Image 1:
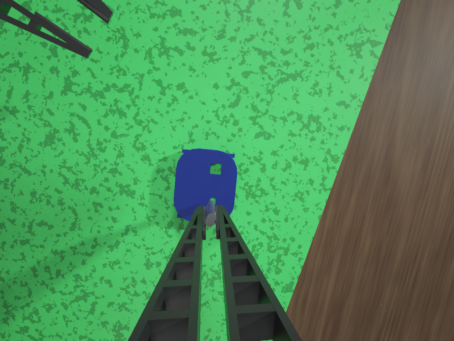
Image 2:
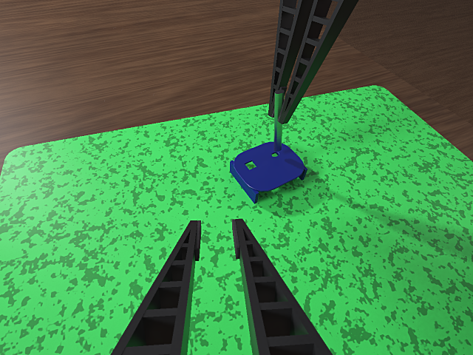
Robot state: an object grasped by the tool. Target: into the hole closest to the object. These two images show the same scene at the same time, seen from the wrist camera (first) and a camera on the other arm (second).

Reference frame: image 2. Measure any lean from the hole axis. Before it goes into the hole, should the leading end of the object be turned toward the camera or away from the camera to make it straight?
toward

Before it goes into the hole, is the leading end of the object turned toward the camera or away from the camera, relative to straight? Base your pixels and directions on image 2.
away

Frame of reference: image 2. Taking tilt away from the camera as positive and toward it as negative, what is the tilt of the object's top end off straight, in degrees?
-2.0°

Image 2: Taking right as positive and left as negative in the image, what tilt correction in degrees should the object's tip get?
-7.4°

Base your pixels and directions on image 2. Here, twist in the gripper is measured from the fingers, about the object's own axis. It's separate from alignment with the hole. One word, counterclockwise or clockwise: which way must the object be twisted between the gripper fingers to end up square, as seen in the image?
counterclockwise

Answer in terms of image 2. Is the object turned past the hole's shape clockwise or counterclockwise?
clockwise

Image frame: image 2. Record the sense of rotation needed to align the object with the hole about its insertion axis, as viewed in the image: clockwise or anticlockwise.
anticlockwise
